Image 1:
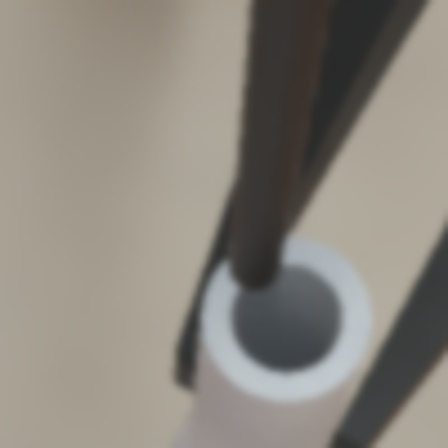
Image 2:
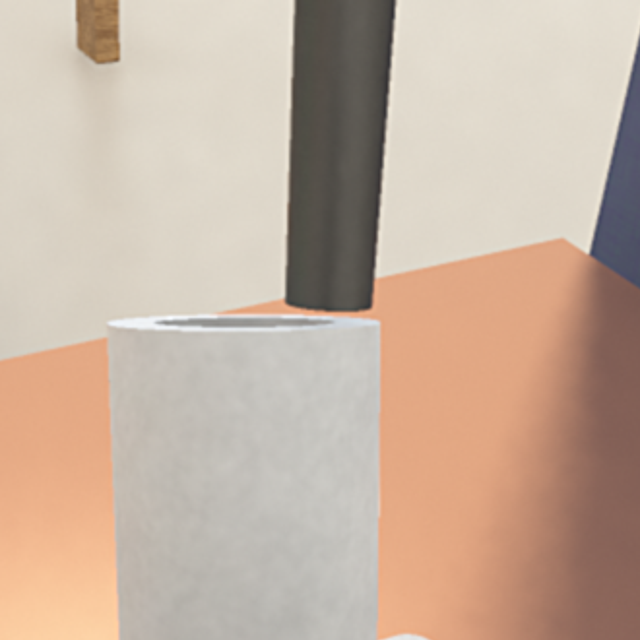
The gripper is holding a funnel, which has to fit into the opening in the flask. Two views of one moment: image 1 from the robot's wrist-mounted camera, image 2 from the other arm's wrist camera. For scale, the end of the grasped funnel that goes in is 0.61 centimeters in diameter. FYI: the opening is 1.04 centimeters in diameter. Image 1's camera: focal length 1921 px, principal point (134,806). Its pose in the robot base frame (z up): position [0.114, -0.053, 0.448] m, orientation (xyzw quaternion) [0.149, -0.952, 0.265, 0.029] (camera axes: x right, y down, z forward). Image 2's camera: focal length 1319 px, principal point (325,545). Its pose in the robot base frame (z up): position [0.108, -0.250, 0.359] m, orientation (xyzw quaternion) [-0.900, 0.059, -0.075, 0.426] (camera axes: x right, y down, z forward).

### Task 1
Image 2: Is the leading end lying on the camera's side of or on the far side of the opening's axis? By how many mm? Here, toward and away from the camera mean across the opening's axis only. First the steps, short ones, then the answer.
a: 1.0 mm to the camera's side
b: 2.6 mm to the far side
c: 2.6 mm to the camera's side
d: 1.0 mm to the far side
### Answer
Image 2: leading end at (328,304), opening at (244,322)
Image 1: leading end at (254,266), opening at (286,318)
Let g be the gap along the axis, d the offset away from image 2's camera, and s the offset to the right in image 2
s ≈ 4.7 mm
In image 2 it looks 0.9 mm out along the axis: 1.0 g + 0.06 d = 0.9
In image 1 it looks 3.8 mm out along the axis: 0.33 g - 0.92 d + 0.22 s = 3.8
Solving: g = 1.1 mm, d = -2.6 mm
Answer: c
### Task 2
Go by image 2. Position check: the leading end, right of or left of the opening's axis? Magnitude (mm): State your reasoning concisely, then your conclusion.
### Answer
Leading end at (328,304), opening at (244,322)
Gap along the axis ≈ 1.1 mm
Pushed straight in, it lands at (328,324)
Its miss has a component of 84.0 px right
Scale that way ≈ 17.7 px/mm
Offset = 84.0 / 17.7 = 4.7 mm
Answer: right, 4.7 mm
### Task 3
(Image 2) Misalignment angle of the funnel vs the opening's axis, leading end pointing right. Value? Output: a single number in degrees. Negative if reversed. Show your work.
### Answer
Leading end at (328,304)
10 mm back along its center line: (338,115)
If it were straight, that would be at (328,115)
The difference has a component of 9.4 px right
At about 18.74 px/mm, that's 9.4 / 18.74 = 0.5 mm
Its back end leans asin(0.5 / 10) = 3° that way, so its leading end points left
Answer: -3
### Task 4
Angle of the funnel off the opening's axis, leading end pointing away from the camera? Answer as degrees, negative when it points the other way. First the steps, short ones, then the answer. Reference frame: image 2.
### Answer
If it were straight, the funnel would be seen about 87° from end-on
It's seen about 81° from end-on
Its back end leans 87 - 81 = 6° towards the camera, so its leading end points away from the camera
Answer: 6
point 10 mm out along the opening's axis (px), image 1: (295,279)
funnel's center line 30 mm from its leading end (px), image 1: (280,79)
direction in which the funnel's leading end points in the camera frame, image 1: [-0.01, 0.20, 0.98]
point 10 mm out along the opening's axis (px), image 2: (242,140)
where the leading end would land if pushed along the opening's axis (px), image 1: (253,270)
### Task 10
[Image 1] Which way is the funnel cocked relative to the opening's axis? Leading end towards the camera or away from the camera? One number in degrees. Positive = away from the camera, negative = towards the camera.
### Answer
-7
